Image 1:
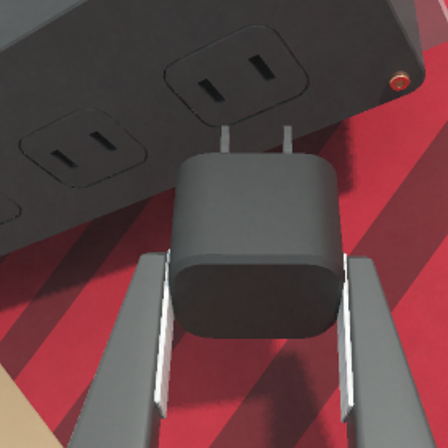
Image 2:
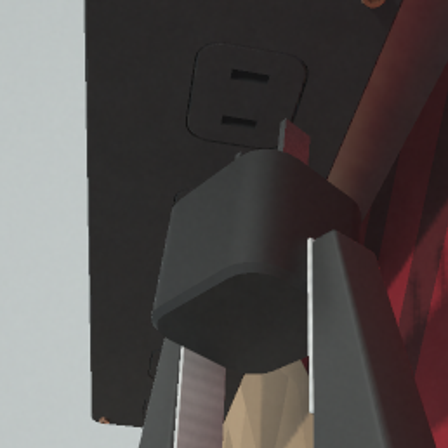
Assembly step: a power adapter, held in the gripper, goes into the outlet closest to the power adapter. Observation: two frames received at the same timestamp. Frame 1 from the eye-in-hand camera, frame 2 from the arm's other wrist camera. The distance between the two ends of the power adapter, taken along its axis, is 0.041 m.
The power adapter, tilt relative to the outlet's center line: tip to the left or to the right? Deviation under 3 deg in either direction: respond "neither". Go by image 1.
neither
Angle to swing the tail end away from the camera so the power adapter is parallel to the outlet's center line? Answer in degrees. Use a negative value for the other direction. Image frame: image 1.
4
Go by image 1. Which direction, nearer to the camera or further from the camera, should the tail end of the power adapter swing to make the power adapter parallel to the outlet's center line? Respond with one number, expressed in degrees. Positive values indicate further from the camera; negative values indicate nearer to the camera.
4
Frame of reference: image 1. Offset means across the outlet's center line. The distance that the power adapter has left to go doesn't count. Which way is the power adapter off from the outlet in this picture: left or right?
right
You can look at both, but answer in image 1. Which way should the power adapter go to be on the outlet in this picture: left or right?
left
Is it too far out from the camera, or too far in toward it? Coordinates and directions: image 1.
Too far out from the camera, 4.1 mm.
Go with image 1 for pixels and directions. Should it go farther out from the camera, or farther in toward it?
Farther in toward the camera, 4.1 mm.
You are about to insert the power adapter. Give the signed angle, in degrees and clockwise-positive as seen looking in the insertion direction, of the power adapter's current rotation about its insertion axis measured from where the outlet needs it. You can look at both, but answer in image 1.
+32°
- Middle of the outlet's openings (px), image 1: (236, 80)
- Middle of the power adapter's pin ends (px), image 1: (256, 136)
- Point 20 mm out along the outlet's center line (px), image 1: (234, 153)
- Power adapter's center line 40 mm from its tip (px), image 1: (256, 297)
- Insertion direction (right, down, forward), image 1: [0.01, -0.86, 0.50]
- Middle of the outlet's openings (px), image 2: (244, 100)
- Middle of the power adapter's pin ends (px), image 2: (272, 144)
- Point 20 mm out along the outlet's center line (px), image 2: (238, 178)
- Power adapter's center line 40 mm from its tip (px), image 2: (253, 321)
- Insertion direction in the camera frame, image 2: [0.05, -0.87, 0.50]
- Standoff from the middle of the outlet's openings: 11.7 mm
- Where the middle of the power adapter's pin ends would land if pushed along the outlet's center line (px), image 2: (274, 100)
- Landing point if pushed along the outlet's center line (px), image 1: (256, 95)
